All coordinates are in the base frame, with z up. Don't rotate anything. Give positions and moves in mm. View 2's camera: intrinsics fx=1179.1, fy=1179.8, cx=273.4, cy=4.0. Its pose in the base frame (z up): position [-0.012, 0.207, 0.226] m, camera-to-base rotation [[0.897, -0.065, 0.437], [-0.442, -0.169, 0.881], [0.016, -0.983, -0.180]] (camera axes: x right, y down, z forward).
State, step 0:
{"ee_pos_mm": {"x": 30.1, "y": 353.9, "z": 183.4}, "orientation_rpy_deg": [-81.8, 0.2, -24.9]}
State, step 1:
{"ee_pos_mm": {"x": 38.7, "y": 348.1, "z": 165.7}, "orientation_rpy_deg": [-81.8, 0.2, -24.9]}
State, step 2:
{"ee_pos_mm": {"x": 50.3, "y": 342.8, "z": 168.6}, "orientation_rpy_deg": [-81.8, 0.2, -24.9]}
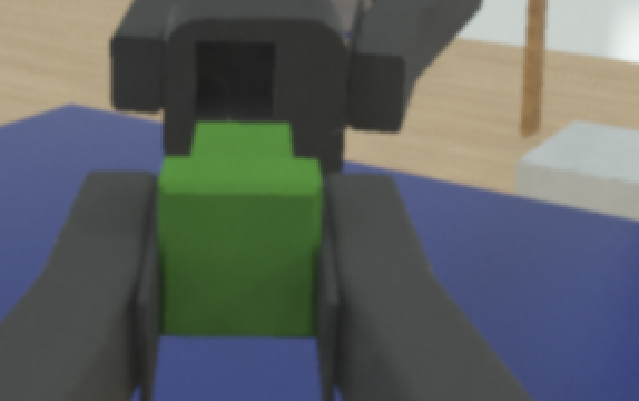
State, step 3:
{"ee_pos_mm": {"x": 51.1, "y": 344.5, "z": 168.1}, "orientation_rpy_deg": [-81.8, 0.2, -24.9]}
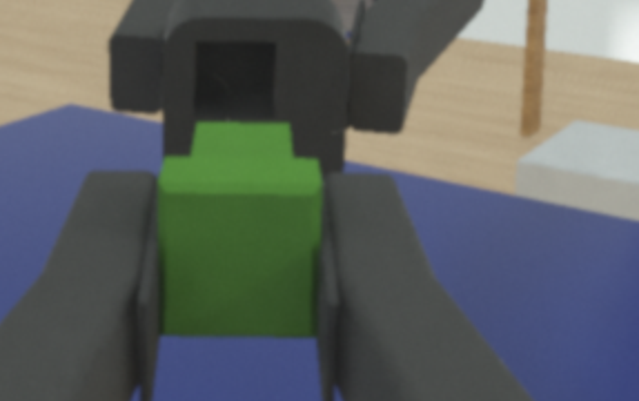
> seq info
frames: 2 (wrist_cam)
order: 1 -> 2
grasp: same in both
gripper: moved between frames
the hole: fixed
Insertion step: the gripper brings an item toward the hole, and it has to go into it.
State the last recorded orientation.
[-81.8, 0.2, -24.9]

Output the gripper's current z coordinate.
168.1

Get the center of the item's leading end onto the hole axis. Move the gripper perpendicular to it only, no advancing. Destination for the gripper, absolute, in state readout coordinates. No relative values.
{"x": 49.5, "y": 344.7, "z": 171.4}
